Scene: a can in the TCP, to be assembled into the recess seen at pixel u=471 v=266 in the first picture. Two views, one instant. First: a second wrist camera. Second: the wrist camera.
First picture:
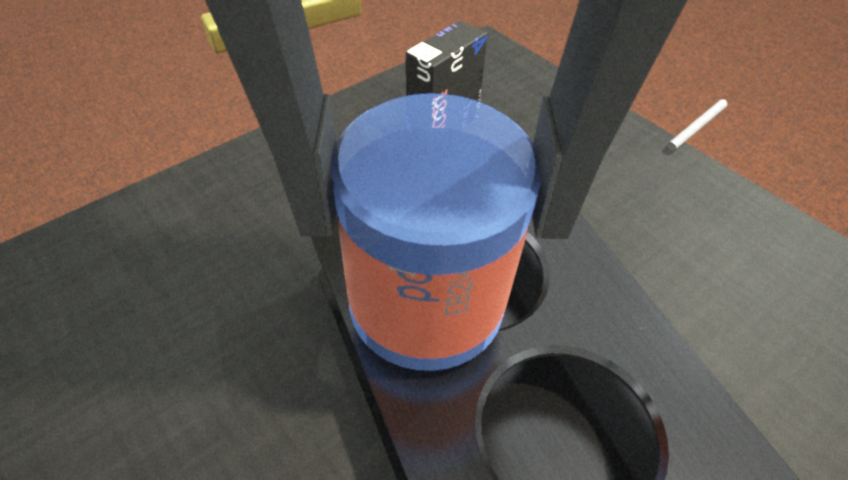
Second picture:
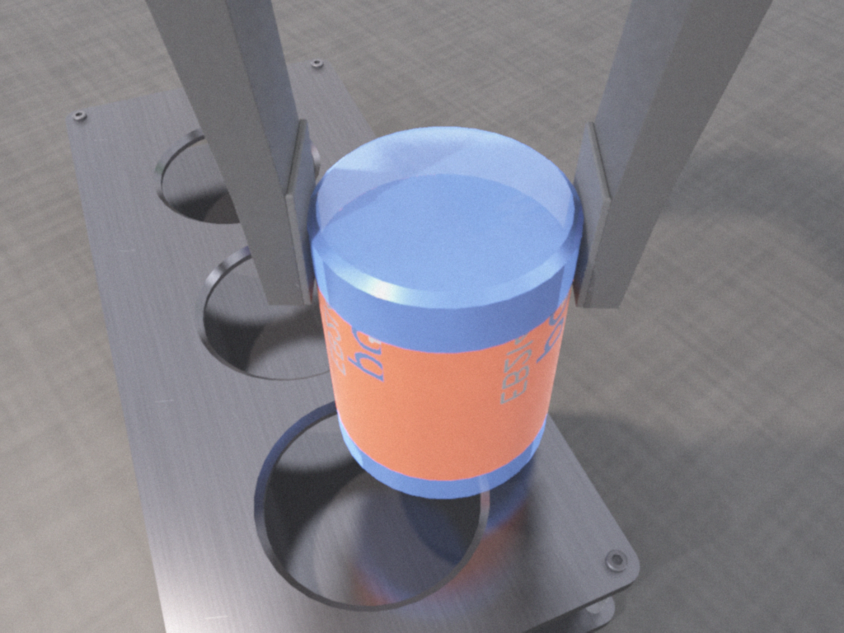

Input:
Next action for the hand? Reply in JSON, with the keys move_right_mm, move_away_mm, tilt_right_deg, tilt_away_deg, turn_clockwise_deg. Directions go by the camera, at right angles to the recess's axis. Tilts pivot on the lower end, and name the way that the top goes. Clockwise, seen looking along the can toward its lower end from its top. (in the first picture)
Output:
{"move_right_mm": 15.4, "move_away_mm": 21.9, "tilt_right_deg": -1, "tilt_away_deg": 2, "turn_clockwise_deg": 0}
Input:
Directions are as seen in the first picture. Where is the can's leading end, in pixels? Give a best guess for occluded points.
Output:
(426, 302)
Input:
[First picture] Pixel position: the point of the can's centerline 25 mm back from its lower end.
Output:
(429, 260)
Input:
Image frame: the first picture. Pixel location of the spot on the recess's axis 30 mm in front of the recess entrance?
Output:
(478, 212)
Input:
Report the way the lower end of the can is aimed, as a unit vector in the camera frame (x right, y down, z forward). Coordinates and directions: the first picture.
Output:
[-0.03, 0.60, 0.80]
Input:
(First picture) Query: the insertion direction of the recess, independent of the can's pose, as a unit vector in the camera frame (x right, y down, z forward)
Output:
[-0.01, 0.64, 0.77]
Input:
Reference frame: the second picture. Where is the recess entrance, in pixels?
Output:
(372, 491)
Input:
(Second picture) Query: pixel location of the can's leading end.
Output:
(441, 410)
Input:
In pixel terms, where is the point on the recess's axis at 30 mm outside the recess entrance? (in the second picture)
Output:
(366, 429)
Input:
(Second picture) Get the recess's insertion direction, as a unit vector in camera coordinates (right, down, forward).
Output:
[-0.01, 0.64, 0.77]
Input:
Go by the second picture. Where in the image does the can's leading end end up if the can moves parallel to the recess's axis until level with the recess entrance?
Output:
(441, 422)
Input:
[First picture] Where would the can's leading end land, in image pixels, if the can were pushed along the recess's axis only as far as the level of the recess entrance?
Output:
(426, 311)
